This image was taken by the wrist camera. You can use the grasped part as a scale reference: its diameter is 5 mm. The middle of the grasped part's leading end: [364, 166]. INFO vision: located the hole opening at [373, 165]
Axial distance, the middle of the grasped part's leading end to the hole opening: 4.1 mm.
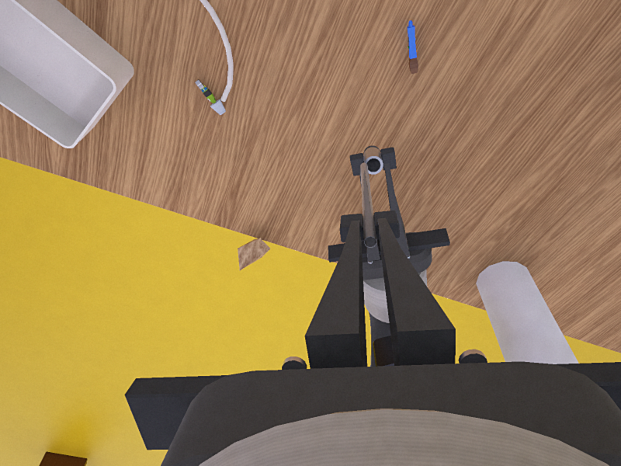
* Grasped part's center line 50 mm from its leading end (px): [365, 187]
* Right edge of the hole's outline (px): [380, 165]
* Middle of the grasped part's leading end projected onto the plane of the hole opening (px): [363, 164]
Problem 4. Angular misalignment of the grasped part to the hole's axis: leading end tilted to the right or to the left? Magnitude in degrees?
Left, 1°
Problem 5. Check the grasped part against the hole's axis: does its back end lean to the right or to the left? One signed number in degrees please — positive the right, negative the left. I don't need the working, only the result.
1
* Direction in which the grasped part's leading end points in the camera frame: [0.10, -0.39, 0.91]
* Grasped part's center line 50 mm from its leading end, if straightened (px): [364, 187]
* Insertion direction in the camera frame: [0.11, -0.39, 0.91]
